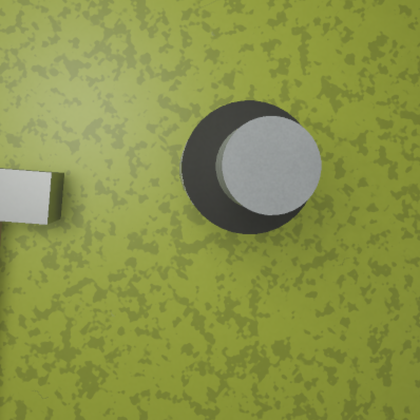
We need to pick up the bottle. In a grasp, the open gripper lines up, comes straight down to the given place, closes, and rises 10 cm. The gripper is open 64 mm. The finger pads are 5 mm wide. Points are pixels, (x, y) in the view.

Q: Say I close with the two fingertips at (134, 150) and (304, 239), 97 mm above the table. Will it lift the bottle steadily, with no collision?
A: No.
